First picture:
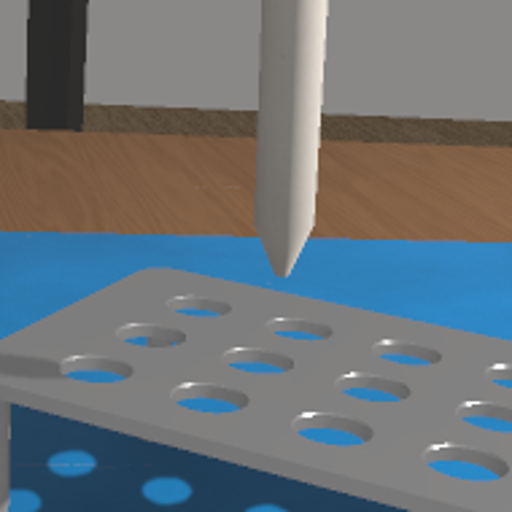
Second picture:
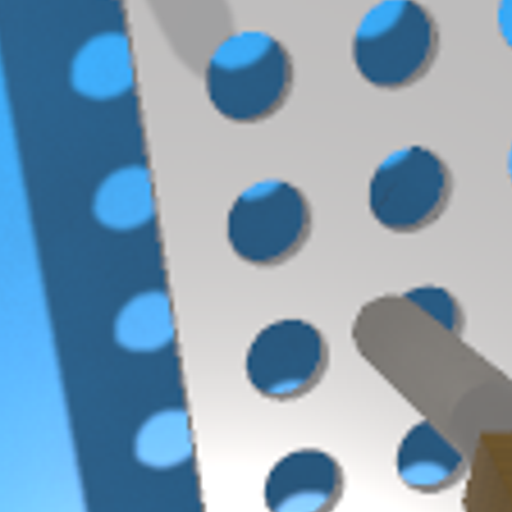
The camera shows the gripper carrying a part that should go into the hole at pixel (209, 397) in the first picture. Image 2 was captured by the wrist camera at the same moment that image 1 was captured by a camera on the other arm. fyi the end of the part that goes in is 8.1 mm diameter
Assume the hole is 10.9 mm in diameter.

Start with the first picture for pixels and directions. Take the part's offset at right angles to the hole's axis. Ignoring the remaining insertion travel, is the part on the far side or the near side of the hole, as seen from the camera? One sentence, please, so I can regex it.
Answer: It is on the far side.

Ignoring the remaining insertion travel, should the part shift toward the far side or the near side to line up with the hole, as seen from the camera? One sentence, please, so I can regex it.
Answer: It should shift toward the near side.

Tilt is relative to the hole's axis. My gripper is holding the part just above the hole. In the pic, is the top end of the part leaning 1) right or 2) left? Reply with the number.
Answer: 2

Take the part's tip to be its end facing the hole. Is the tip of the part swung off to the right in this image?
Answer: Yes.

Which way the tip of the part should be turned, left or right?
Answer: It should be turned to the left.

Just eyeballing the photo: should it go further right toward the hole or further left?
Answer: It should go further left.

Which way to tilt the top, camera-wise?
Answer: Away from the camera.

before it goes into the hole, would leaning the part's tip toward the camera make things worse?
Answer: no
